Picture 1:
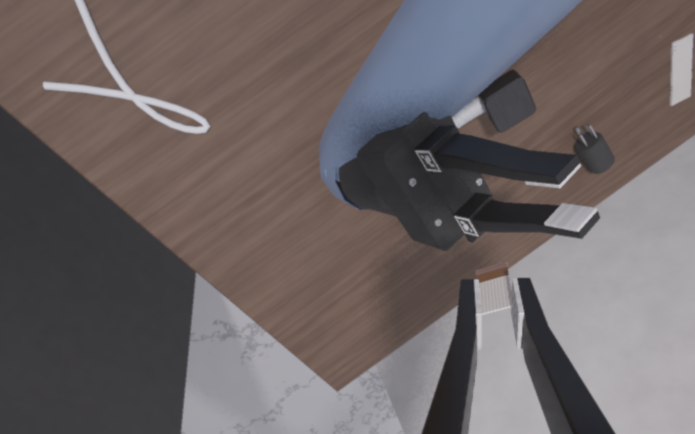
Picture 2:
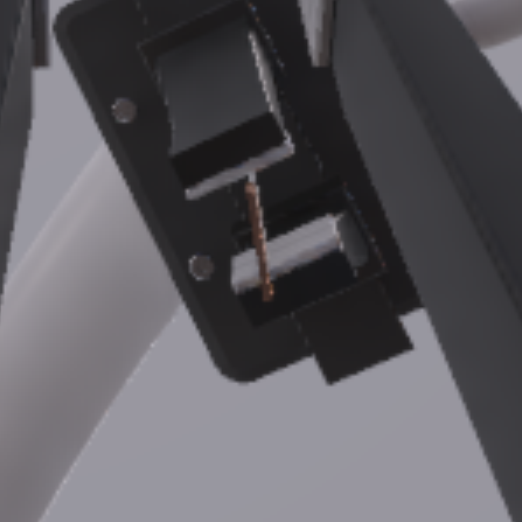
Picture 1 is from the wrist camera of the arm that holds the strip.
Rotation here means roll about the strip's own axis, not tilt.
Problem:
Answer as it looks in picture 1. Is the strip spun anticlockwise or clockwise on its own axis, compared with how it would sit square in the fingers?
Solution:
Anticlockwise
